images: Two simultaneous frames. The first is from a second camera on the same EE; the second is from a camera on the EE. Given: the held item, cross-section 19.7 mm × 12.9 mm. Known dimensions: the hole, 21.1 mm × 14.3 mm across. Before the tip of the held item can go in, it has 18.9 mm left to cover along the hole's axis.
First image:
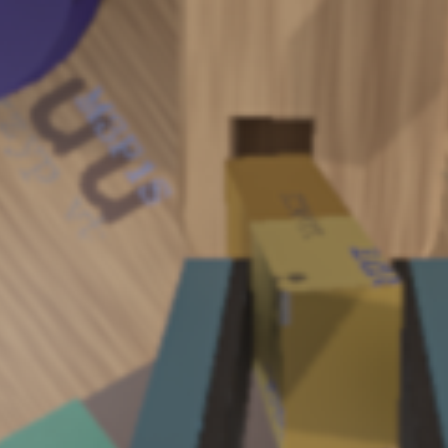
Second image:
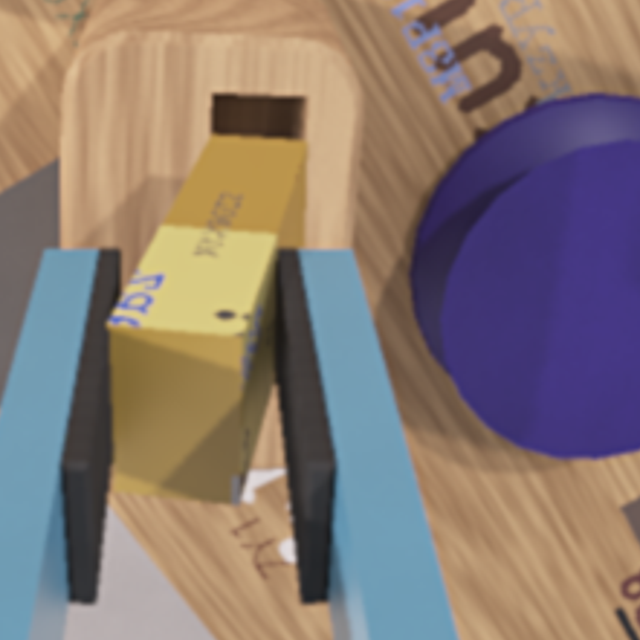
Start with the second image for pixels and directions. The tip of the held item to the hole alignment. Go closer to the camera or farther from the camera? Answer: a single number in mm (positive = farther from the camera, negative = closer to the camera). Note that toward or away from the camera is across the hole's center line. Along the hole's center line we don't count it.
0
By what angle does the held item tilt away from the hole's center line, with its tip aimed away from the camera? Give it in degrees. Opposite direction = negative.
-1
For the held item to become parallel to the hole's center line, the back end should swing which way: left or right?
right
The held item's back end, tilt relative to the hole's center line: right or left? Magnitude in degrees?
11° left
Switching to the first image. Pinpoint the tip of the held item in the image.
(268, 219)
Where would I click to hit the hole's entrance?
(269, 177)
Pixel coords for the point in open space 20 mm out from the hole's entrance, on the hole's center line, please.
(264, 220)
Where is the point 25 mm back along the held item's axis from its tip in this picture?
(296, 278)
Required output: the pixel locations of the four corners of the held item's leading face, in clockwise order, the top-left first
(223, 158), (309, 153), (310, 277), (227, 283)
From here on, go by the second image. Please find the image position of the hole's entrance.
(256, 162)
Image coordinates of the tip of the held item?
(258, 206)
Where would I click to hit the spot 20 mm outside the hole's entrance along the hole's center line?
(262, 211)
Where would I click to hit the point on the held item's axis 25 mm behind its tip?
(225, 290)
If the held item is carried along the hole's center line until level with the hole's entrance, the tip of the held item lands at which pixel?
(252, 161)
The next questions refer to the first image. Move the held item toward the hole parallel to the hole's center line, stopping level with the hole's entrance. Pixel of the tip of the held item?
(273, 178)
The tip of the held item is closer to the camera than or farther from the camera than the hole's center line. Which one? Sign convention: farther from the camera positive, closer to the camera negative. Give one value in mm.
0
